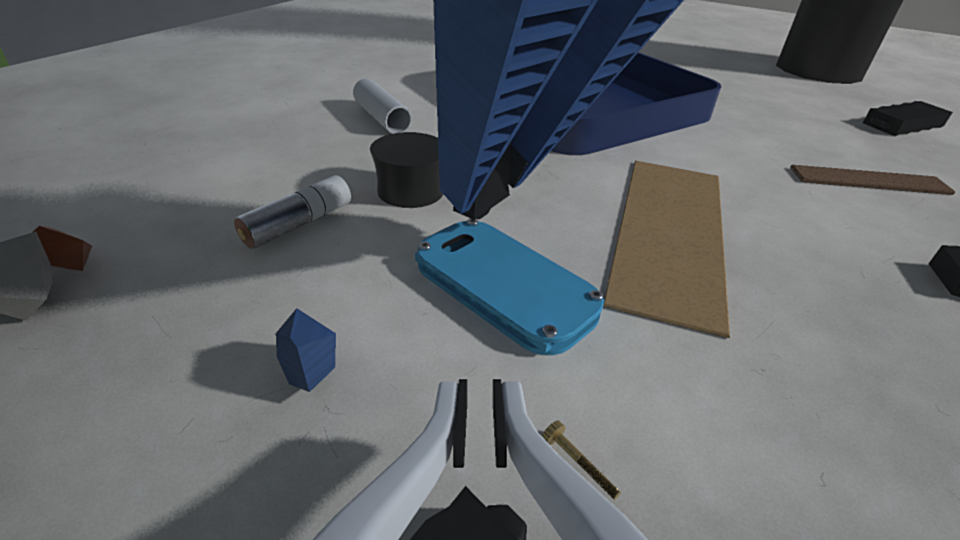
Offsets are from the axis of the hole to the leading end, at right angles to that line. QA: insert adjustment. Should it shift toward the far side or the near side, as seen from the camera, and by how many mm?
Near side, 10 mm
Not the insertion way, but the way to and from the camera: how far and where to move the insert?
10 mm closer to the camera
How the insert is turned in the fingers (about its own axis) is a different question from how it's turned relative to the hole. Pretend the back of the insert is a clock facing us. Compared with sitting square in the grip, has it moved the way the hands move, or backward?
It has moved backward, 7°.
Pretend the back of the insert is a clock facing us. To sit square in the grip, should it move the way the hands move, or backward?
It should move the way the hands move, 7°.
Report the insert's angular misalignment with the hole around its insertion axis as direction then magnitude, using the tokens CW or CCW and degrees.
CCW 7
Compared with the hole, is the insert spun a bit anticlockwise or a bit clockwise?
anticlockwise
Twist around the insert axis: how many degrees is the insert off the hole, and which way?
7°, counterclockwise
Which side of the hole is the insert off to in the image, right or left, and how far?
Right, 9 mm
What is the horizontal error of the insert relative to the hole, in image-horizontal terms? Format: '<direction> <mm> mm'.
right 9 mm
